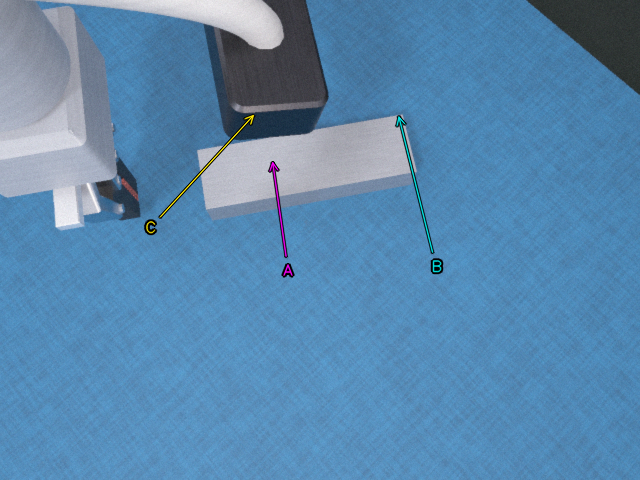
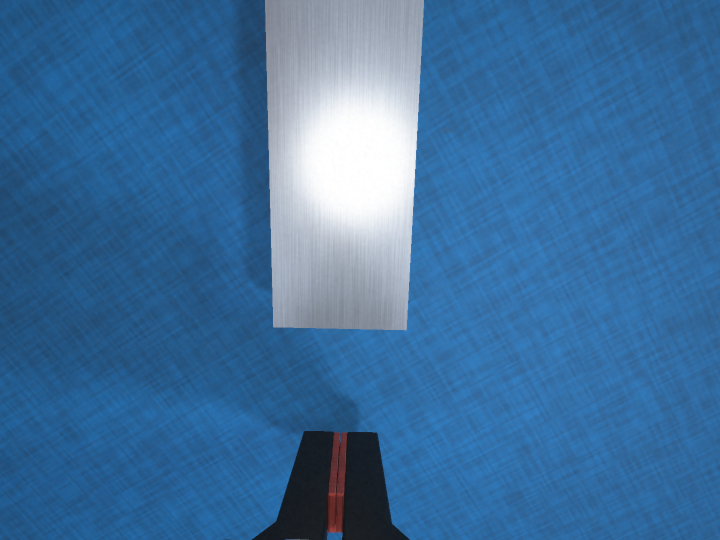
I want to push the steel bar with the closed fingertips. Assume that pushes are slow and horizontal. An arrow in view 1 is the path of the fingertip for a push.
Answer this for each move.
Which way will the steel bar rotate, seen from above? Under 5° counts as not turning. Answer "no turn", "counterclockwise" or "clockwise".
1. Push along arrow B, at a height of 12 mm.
counterclockwise
